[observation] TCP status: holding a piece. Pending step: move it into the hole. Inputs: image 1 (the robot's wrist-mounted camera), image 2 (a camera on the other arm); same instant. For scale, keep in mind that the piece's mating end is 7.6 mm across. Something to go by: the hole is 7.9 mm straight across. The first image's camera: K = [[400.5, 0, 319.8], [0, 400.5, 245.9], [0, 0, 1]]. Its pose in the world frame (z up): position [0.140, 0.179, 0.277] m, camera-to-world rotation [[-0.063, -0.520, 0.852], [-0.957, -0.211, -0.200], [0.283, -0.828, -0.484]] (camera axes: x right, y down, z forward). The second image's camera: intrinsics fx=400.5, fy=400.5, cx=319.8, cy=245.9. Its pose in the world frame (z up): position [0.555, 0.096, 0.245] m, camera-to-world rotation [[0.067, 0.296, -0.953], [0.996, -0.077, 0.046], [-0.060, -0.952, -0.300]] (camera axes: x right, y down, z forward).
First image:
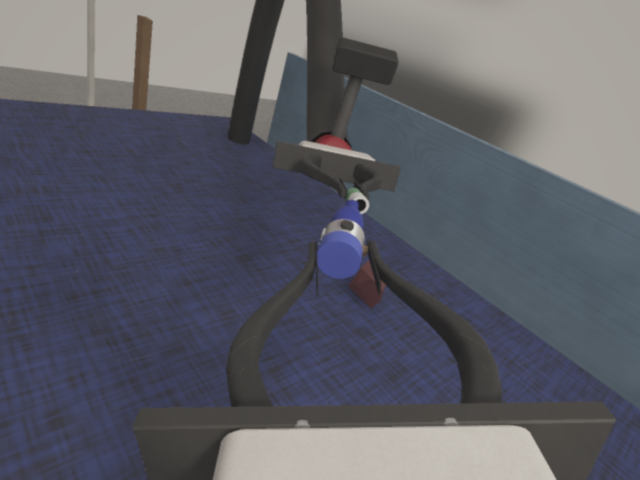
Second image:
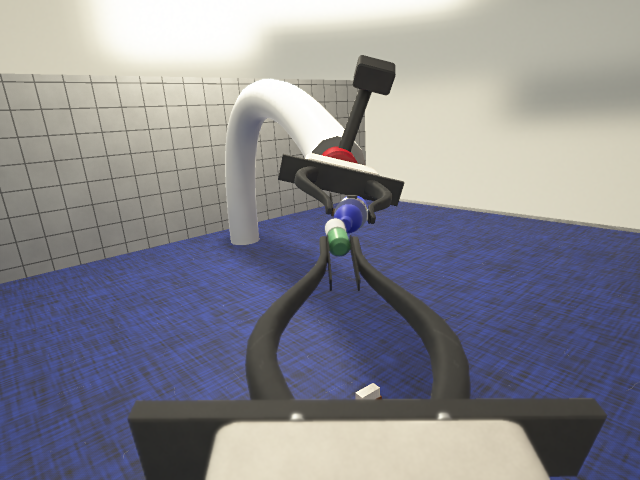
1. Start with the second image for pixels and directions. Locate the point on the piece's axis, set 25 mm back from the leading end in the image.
(348, 218)
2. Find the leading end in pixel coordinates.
(344, 225)
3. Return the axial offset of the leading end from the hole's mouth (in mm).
2.5 mm
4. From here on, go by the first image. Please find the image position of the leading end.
(351, 205)
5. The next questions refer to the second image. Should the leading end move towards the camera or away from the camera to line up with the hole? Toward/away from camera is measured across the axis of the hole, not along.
Towards
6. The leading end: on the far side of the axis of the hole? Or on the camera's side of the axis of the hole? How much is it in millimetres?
Far side, 1.7 mm
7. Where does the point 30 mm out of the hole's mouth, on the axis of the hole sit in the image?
(329, 206)
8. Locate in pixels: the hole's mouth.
(334, 227)
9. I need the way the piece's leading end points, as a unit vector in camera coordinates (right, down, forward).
[-0.16, 0.23, -0.96]
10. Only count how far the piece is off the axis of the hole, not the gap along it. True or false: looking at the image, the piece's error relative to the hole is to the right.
True
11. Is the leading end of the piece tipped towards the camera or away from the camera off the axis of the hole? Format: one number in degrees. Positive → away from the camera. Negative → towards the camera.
-17.5
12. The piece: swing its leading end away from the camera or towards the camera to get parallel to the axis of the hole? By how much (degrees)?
Away, 17.5°
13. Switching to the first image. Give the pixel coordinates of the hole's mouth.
(359, 205)
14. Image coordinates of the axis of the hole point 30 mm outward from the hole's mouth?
(371, 220)
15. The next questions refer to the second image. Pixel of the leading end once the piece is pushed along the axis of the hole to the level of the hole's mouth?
(344, 227)
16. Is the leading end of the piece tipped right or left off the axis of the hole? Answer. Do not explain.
Left
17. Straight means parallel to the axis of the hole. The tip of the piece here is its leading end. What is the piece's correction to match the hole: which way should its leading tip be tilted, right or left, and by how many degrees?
Right, 9.3 degrees
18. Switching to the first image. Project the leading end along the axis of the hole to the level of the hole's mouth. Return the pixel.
(351, 204)
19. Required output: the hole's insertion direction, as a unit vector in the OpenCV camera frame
[-0.11, -0.36, 0.93]
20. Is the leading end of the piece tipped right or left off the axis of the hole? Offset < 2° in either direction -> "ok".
Right
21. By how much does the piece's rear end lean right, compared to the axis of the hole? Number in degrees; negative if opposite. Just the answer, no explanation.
-16.5
